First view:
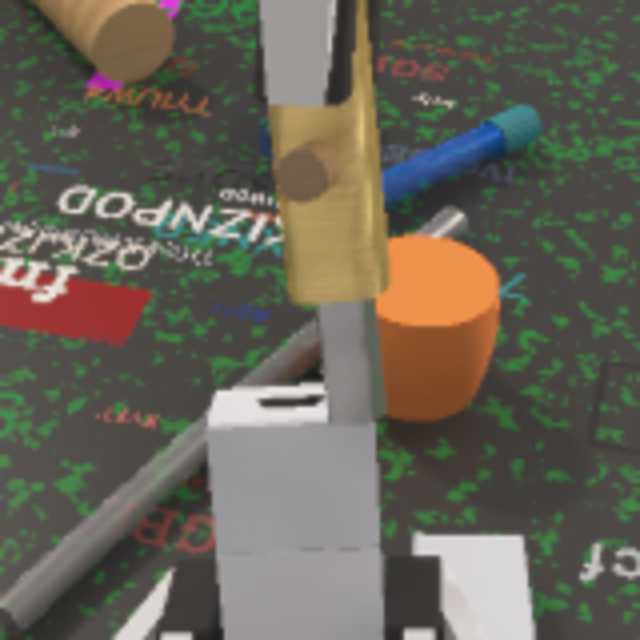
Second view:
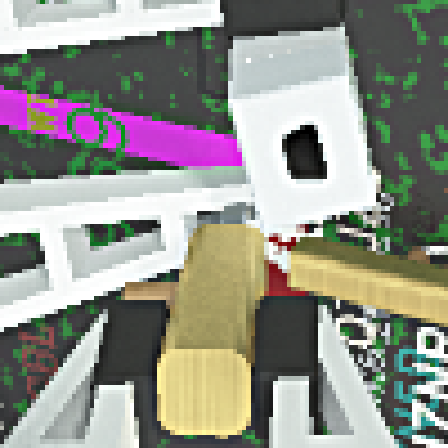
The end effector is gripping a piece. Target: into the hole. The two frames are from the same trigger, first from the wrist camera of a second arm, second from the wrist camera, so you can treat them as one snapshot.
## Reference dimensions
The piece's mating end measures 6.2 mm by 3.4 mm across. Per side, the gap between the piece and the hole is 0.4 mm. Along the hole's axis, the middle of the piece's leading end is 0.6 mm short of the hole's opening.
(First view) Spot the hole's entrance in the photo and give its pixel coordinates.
[291, 401]
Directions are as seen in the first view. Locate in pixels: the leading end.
[354, 419]
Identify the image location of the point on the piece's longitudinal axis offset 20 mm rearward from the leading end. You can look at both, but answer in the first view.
[334, 224]
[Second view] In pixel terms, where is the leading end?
[235, 223]
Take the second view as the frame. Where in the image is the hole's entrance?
[303, 154]
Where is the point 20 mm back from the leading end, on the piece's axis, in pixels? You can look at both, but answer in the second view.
[224, 283]
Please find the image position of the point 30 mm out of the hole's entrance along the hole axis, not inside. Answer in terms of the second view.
[309, 253]
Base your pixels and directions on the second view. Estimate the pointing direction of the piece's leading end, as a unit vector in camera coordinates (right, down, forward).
[-0.03, -0.43, 0.90]
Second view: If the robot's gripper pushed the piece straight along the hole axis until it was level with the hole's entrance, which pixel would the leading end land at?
[235, 221]
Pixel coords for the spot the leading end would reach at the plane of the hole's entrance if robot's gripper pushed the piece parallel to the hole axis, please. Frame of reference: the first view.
[354, 424]
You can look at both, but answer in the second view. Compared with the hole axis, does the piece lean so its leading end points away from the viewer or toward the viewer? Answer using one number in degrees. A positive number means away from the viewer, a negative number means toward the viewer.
3
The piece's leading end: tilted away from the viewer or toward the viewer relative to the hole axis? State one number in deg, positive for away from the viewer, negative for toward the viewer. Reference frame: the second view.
3
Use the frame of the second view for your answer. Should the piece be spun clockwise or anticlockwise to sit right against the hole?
anticlockwise
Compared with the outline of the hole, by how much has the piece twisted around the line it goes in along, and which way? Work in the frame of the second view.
Clockwise, 14°.
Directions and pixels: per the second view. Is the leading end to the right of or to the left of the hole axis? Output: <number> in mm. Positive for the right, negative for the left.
-8
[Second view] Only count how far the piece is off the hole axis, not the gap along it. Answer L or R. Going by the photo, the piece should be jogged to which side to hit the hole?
R
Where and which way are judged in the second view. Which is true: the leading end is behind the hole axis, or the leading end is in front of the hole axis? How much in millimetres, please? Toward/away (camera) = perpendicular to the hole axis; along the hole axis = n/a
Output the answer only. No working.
9 mm behind
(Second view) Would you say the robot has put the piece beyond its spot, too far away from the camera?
Yes
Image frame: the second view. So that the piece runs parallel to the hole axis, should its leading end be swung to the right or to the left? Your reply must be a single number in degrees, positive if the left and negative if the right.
3
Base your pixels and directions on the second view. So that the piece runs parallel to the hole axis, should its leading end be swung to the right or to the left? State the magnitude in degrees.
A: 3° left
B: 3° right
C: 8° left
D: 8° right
A
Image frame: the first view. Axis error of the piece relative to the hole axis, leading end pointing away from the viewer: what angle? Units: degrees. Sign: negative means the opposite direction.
2
